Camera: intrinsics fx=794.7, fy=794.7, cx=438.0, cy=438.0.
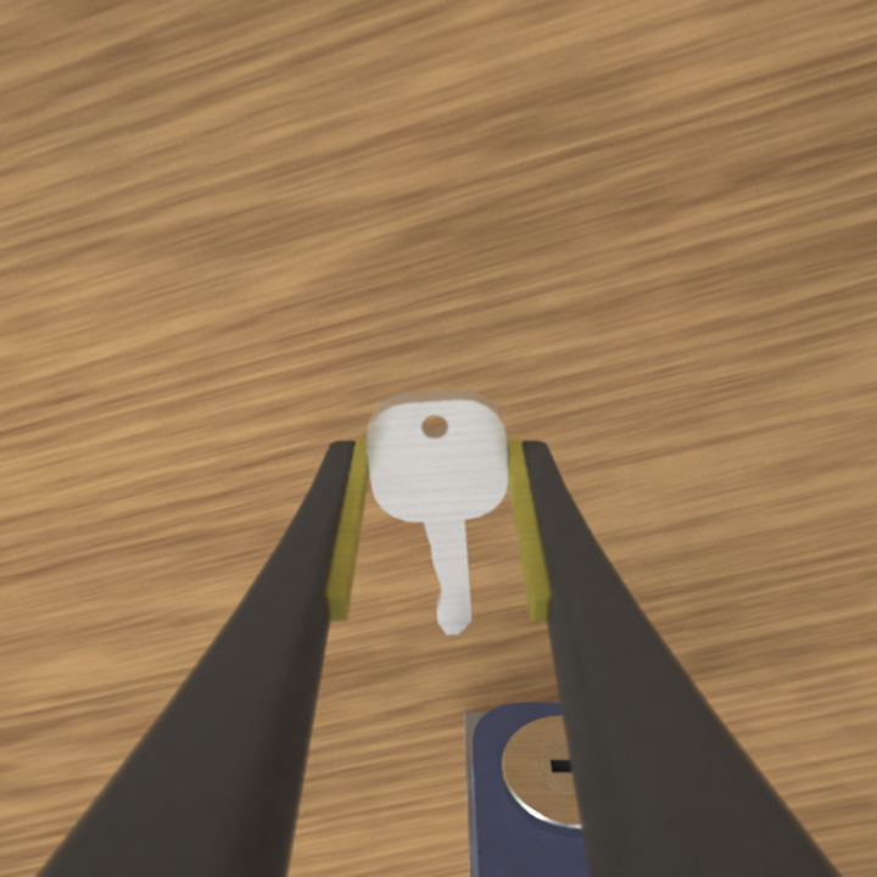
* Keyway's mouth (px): x=569, y=766
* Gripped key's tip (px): x=452, y=629
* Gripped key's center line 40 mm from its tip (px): x=435, y=430
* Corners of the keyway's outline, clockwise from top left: x=549, y=759, x=586, y=759, x=589, y=772, x=551, y=772
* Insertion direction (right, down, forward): [0.00, 0.89, 0.46]
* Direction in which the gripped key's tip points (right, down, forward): [0.07, 0.87, 0.48]
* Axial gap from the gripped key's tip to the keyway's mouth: 35.5 mm
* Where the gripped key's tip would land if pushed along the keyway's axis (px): x=451, y=768
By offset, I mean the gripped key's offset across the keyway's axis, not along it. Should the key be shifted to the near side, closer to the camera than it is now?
No
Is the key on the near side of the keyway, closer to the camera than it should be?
Yes
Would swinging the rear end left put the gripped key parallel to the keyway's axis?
No
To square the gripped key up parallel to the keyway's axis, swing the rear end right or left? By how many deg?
Right, 4 deg
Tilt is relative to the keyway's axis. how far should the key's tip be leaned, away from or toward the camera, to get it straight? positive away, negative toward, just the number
-2°
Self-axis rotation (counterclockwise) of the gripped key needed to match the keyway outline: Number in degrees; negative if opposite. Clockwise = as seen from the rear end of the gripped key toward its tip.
0
